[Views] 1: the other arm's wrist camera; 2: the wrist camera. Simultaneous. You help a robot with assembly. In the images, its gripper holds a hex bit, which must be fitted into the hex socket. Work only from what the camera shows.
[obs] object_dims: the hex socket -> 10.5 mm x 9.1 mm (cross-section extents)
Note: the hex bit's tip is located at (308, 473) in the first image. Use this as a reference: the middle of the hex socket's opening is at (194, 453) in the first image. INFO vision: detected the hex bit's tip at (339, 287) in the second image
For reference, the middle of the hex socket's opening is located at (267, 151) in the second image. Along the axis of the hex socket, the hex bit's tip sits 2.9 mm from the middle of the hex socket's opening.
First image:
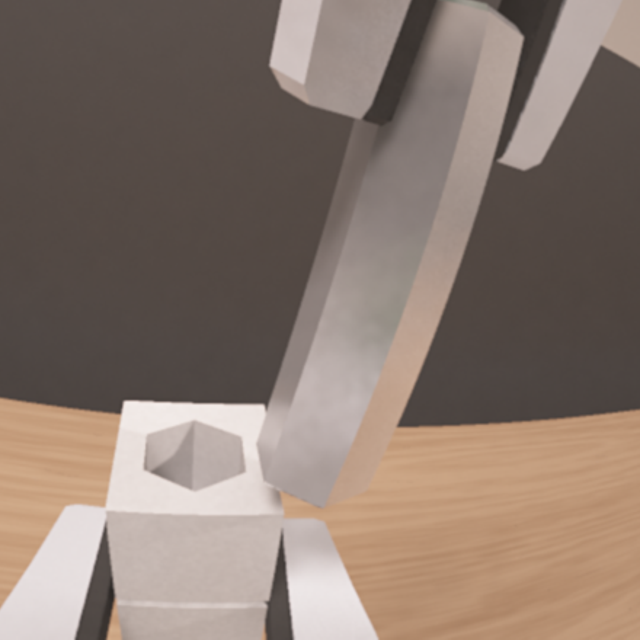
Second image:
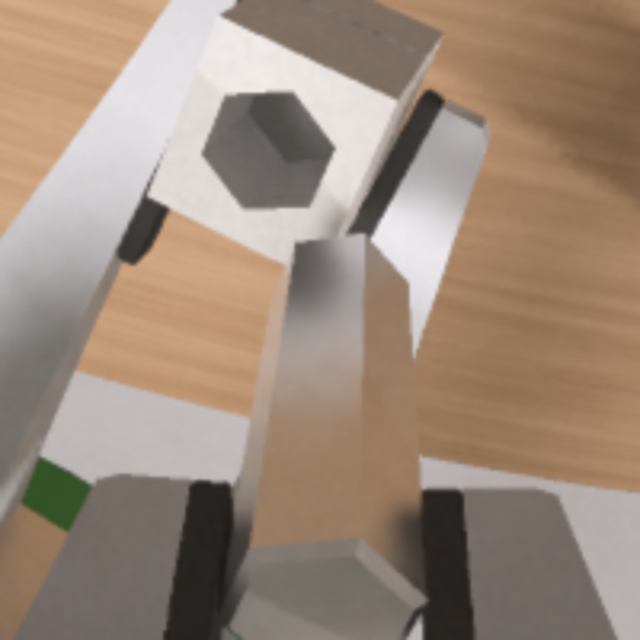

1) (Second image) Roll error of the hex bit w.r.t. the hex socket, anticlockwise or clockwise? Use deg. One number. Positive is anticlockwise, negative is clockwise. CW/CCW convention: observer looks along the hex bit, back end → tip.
1
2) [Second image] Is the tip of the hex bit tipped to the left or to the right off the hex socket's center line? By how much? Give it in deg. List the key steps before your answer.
Tip at (339, 287)
30 mm back along its center line: (325, 535)
If it were straight, that would be at (208, 513)
The difference has a component of 114.0 px to the right
At about 19.31 px/mm, that's 114.0 / 19.31 = 5.9 mm
Its back end leans asin(5.9 / 30) = 11° that way, so its tip points to the left
Answer: 11 degrees left
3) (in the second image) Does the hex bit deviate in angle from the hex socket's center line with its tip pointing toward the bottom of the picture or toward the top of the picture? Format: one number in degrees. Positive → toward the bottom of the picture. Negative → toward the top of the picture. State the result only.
-2
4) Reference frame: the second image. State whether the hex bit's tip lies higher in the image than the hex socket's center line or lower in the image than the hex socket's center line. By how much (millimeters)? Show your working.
Tip at (339, 287), hex socket at (267, 151)
Gap along the axis ≈ 2.9 mm
Pushed straight in, it lands at (348, 272)
Its miss has a component of 114.7 px toward the bottom of the picture
Scale that way ≈ 12.51 px/mm
Offset = 114.7 / 12.51 = 9.2 mm
Answer: 9.2 mm lower
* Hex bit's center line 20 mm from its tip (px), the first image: (391, 244)
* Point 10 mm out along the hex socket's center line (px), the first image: (197, 361)
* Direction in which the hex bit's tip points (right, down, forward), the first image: [-0.25, 0.95, 0.19]
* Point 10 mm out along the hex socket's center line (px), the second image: (225, 196)
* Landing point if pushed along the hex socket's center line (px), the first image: (303, 498)
